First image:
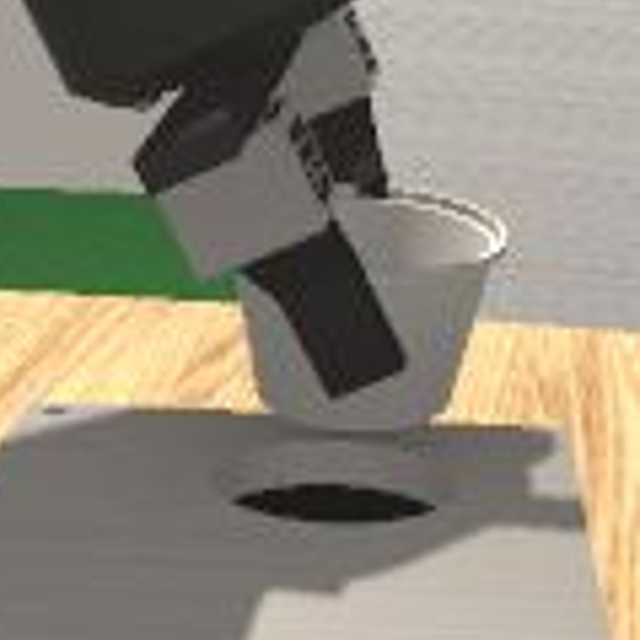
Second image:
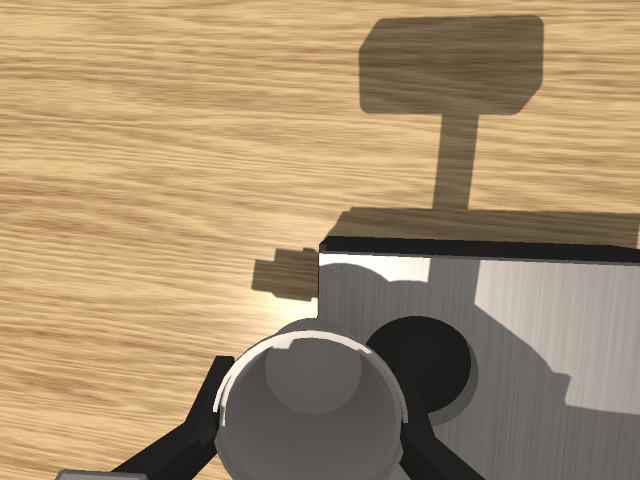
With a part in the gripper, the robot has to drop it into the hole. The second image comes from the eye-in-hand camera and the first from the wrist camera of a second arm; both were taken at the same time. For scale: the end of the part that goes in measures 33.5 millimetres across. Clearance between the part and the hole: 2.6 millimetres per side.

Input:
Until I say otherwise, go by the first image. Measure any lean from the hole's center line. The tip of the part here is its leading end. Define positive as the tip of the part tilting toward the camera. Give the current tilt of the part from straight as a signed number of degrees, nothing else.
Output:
-6.5

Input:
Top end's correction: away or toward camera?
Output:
away

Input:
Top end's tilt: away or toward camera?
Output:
toward

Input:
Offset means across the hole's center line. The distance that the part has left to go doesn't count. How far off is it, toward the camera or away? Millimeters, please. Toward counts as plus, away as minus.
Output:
-34.0 mm

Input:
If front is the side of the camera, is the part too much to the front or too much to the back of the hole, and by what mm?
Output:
Too much to the back, 34.0 mm.

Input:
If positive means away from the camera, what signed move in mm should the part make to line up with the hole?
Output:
-34.0 mm

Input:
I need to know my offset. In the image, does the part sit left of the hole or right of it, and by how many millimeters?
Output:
Right of it, 2.4 mm
